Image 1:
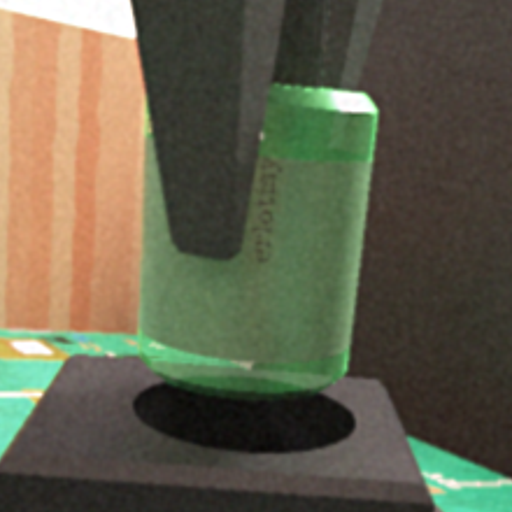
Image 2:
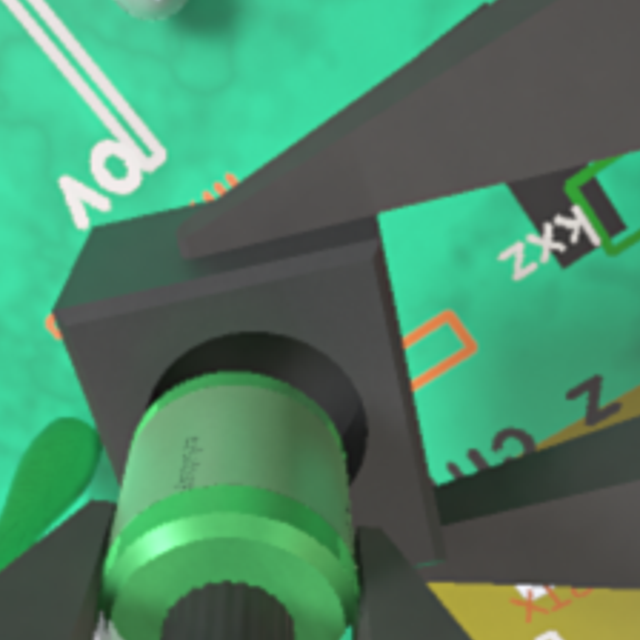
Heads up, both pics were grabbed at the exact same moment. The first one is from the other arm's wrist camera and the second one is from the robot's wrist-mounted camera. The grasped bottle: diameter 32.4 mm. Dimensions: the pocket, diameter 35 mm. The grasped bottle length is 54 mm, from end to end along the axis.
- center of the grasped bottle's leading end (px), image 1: (242, 369)
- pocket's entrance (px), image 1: (246, 410)
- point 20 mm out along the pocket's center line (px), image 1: (257, 283)
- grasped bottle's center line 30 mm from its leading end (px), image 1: (257, 170)
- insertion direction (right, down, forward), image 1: [-0.12, 0.92, 0.39]
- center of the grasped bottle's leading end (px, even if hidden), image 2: (238, 463)
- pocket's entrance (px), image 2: (256, 435)
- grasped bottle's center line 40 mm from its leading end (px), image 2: (229, 625)
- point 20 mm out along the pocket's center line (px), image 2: (252, 502)
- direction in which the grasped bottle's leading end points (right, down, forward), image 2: [-0.07, -0.56, 0.83]
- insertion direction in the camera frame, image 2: [-0.06, -0.55, 0.83]
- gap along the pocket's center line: 0.58 cm
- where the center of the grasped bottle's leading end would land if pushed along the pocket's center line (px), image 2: (240, 445)
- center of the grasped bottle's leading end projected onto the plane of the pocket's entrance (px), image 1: (239, 403)
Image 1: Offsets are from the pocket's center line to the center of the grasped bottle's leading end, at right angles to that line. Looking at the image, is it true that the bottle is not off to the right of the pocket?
Yes
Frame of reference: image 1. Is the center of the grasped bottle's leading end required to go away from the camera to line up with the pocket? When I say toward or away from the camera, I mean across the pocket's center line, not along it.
no
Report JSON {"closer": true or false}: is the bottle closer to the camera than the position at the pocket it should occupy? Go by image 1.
{"closer": false}
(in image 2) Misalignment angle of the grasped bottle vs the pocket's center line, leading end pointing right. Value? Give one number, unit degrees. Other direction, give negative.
-1
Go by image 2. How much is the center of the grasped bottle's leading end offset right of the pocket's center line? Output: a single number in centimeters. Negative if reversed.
-0.24
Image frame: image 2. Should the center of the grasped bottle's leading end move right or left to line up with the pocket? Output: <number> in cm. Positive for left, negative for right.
-0.24
